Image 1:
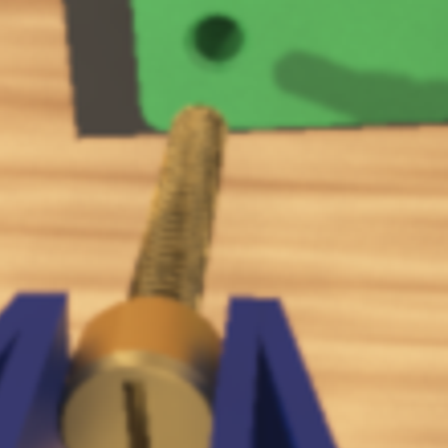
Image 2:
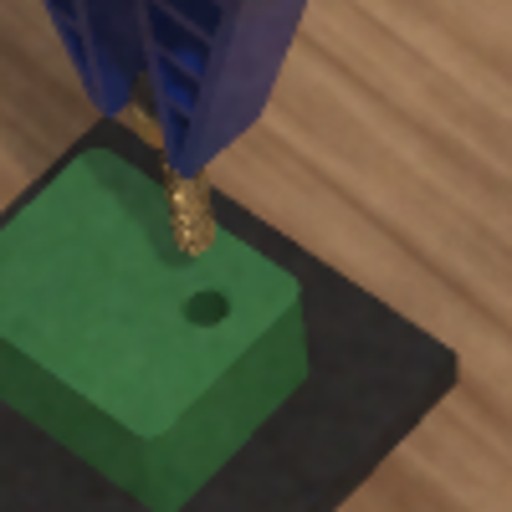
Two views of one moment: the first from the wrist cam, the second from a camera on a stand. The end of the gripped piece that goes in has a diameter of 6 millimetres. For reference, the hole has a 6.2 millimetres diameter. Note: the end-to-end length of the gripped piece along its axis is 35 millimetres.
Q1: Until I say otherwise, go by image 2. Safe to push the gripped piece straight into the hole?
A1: Yes. It's lined up and straight, so push it straight in.
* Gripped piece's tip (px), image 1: (199, 129)
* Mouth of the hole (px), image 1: (217, 42)
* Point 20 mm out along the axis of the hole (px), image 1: (197, 141)
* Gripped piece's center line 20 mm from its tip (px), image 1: (170, 270)
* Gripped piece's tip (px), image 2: (195, 236)
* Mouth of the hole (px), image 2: (206, 304)
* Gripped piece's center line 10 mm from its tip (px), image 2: (188, 197)
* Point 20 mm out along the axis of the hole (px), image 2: (193, 228)
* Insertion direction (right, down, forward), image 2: [0.03, 0.56, 0.83]
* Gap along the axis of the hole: 17.8 mm
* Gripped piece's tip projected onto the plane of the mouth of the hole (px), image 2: (206, 304)
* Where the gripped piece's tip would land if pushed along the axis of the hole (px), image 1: (217, 42)
